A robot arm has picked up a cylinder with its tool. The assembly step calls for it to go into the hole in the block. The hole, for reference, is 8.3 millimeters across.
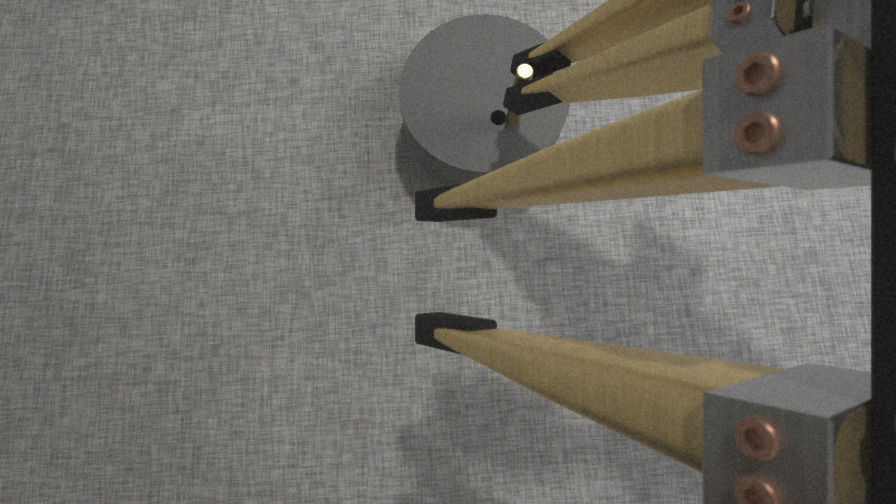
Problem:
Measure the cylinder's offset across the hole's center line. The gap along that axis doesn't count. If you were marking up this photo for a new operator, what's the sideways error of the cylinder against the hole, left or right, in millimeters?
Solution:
Right, 7.7 mm
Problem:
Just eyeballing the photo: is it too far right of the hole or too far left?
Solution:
It's too far right.
